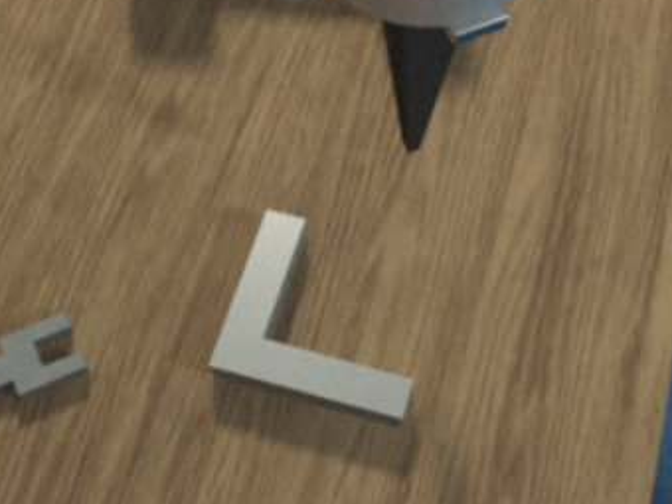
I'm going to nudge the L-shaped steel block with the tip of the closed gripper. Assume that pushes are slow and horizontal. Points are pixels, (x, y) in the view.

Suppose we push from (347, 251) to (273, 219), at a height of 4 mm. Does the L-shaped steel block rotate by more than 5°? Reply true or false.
true

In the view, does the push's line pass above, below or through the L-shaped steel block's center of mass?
Above it

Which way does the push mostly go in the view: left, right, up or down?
left
